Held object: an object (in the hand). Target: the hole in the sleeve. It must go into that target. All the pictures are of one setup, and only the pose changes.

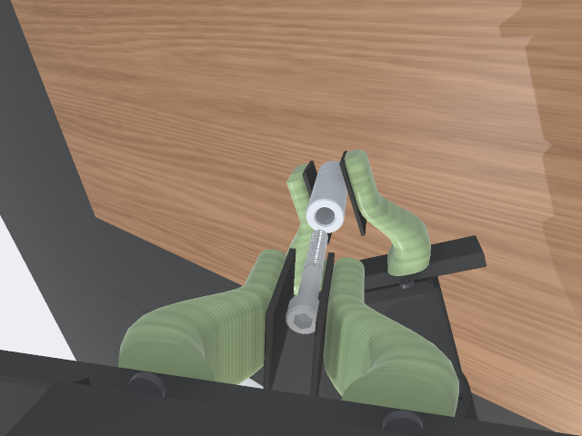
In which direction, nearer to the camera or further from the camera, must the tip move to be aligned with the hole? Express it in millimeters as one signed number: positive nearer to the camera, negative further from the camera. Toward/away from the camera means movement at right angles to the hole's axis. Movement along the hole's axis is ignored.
0
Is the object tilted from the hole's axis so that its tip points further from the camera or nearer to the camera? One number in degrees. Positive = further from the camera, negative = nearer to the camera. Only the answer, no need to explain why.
0
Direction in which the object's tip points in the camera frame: [0.15, -0.44, 0.89]

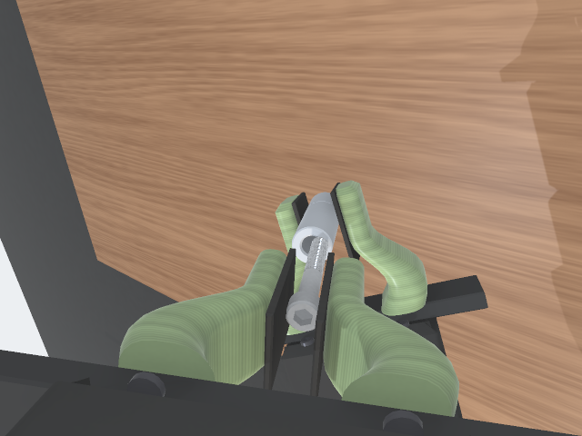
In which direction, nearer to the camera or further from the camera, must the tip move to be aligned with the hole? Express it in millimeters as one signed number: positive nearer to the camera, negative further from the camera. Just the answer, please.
-2
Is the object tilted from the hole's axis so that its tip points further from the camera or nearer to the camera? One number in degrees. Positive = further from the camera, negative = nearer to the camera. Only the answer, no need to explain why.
-1
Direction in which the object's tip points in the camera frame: [0.15, -0.36, 0.92]

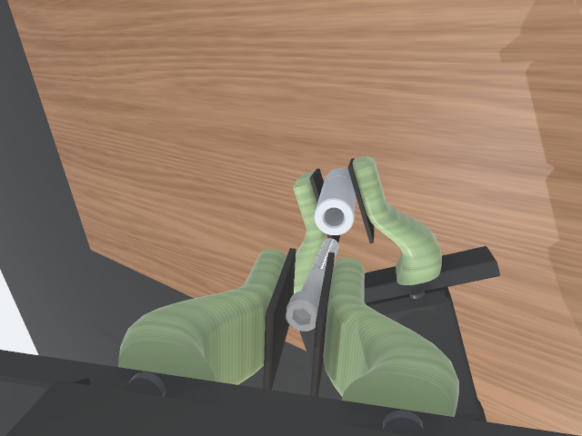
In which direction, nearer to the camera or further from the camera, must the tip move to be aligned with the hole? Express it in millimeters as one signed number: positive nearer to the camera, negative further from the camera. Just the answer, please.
6
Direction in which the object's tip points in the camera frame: [0.24, -0.34, 0.91]
